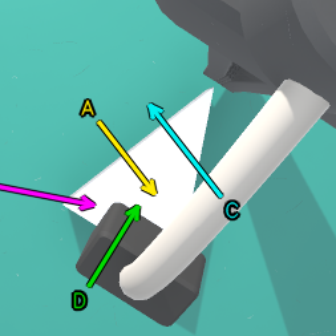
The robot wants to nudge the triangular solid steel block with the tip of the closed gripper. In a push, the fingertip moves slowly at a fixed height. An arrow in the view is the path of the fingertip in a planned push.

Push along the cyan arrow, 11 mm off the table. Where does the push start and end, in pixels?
From (220, 196) to (150, 105)

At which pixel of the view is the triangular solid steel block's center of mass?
(149, 186)

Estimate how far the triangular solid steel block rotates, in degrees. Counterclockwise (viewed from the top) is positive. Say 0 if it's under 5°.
39
